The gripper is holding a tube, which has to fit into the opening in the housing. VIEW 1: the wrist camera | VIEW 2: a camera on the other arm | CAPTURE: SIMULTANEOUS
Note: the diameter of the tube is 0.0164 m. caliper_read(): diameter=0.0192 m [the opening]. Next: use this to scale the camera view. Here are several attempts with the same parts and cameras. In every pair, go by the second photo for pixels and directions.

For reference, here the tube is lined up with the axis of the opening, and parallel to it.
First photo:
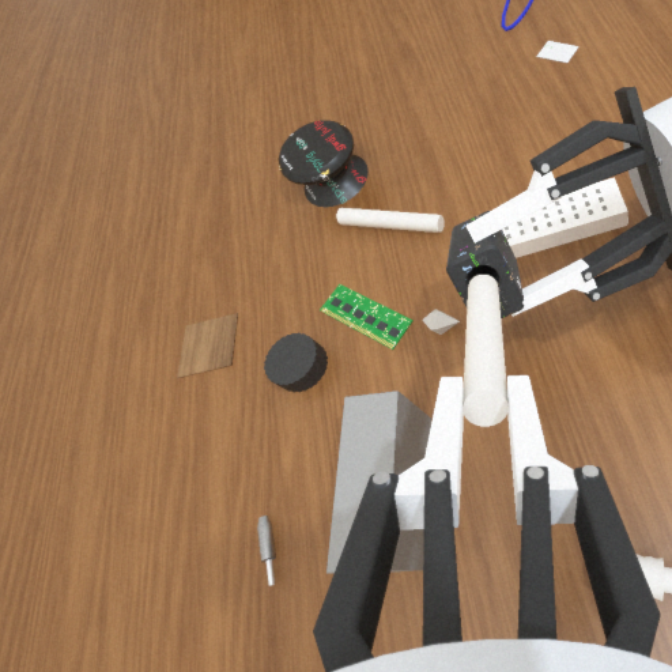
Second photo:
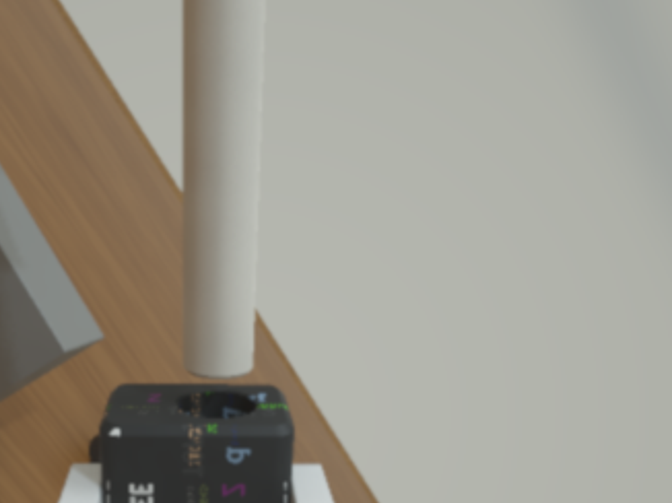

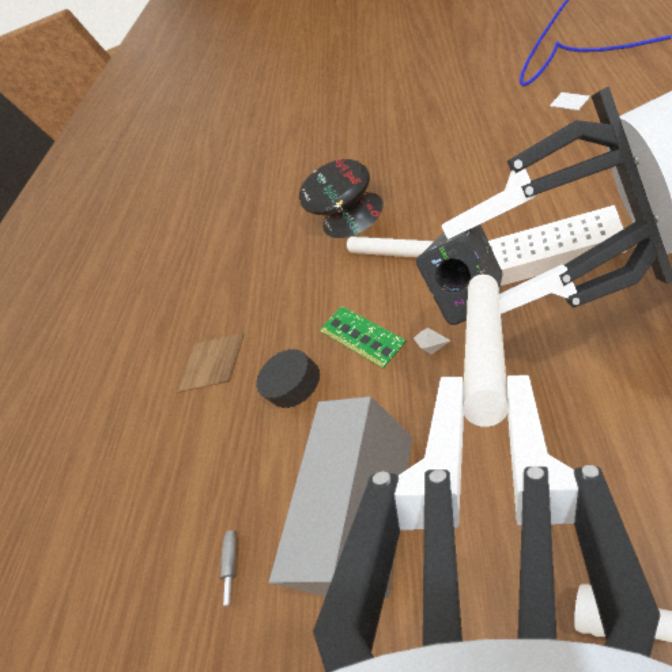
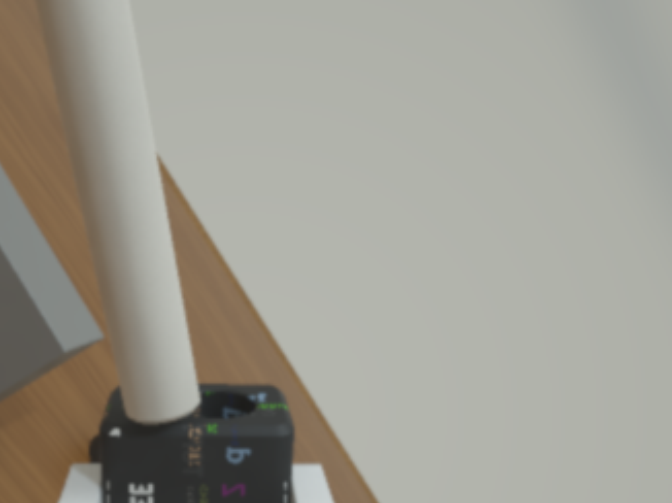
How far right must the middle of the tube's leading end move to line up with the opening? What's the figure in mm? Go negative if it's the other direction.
12.1
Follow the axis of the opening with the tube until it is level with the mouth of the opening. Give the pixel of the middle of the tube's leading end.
(163, 423)
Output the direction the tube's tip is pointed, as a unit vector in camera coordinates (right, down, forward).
[0.14, 0.91, 0.39]

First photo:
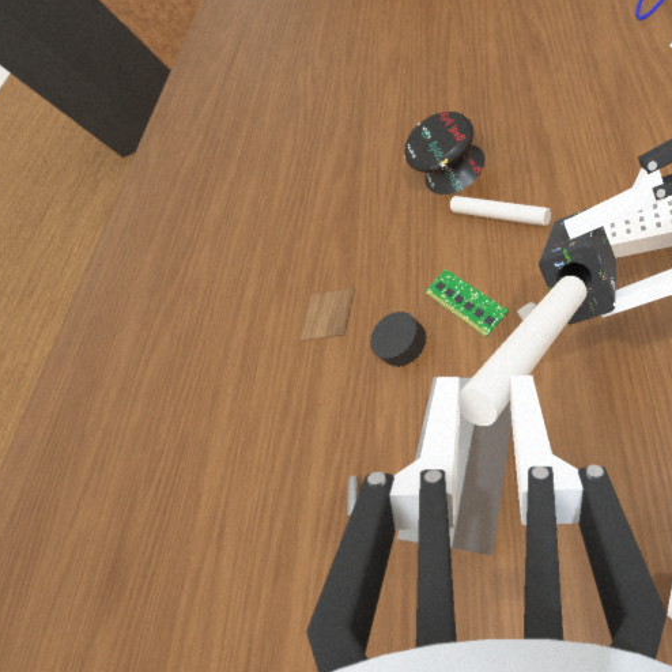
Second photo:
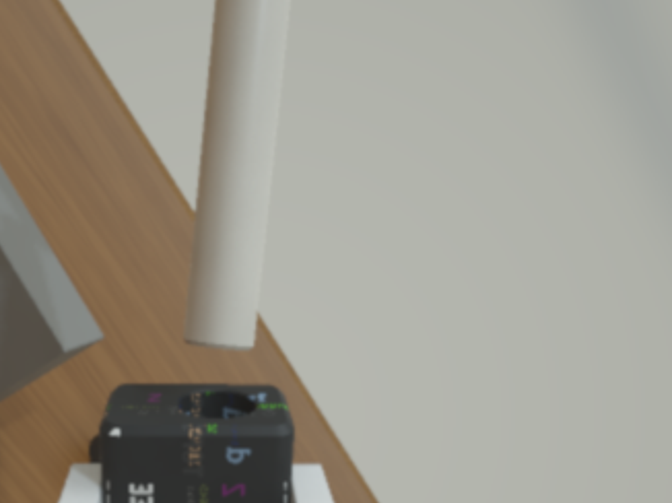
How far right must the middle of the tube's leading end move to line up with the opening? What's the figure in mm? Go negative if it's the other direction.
0.0
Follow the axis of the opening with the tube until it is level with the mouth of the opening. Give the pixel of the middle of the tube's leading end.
(217, 403)
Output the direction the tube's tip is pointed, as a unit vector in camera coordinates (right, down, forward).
[-0.10, 0.99, 0.13]

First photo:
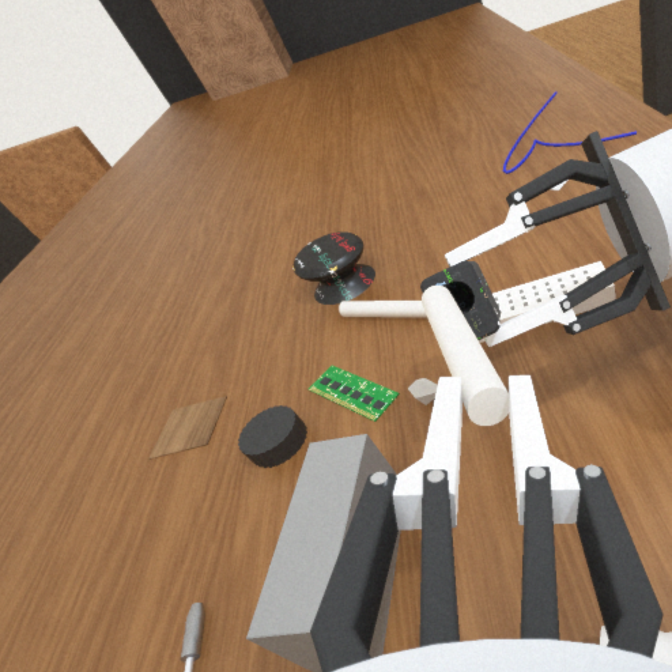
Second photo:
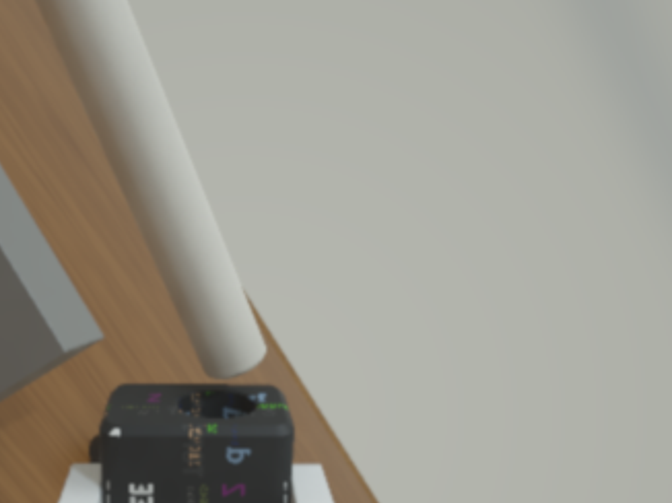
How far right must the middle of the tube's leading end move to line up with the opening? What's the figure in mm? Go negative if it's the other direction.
-4.4
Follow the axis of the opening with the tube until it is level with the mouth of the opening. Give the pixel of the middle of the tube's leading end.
(235, 390)
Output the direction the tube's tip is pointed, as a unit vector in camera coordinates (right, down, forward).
[0.35, 0.80, 0.48]

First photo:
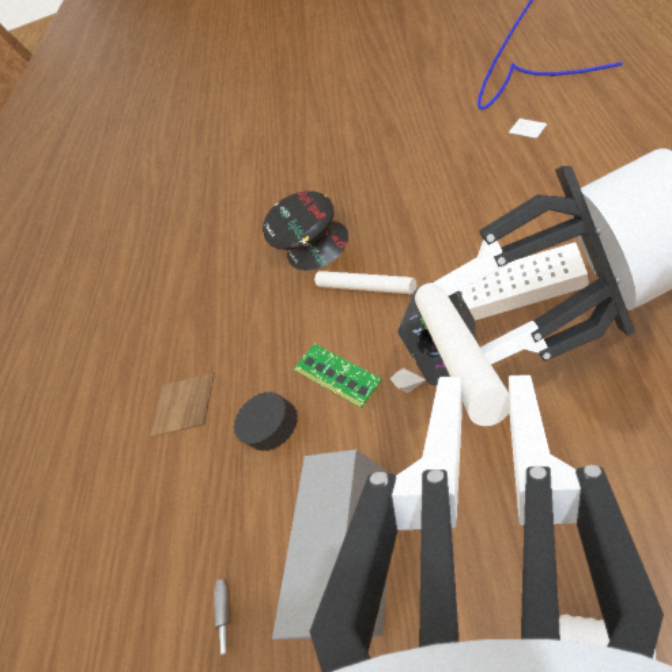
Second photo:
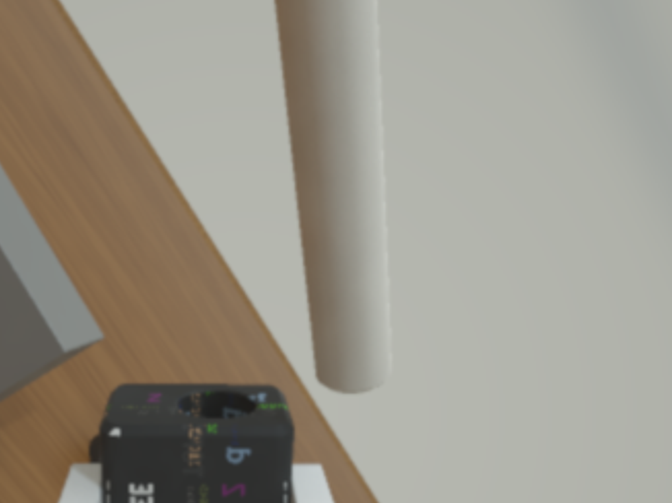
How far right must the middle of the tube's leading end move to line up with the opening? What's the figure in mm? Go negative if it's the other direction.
-30.6
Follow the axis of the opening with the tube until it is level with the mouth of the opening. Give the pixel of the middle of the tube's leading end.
(349, 427)
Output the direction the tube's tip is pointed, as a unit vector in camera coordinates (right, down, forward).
[0.15, 0.81, 0.57]

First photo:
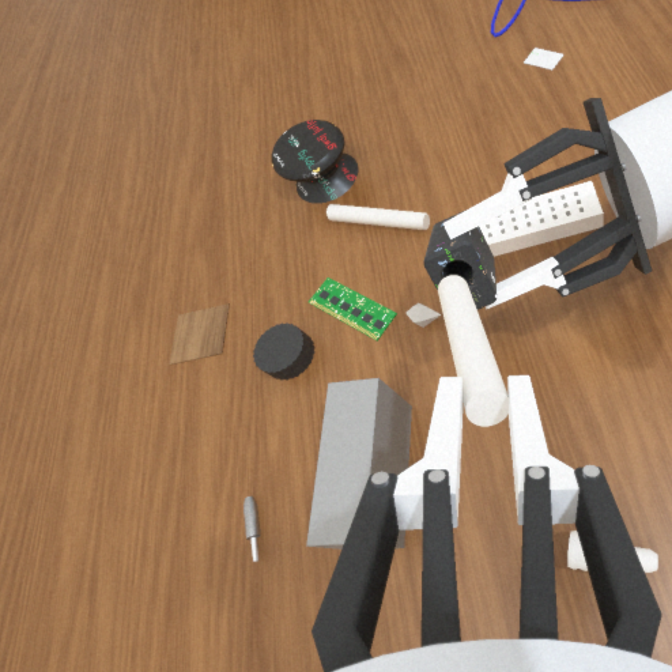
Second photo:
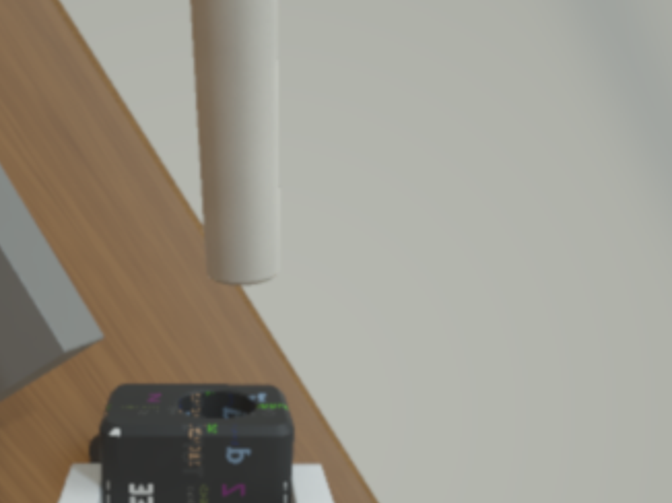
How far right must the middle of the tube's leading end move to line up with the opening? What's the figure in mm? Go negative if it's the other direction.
-5.3
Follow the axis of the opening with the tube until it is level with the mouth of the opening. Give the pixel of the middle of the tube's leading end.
(239, 404)
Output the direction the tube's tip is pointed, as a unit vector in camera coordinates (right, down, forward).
[0.03, 0.87, 0.50]
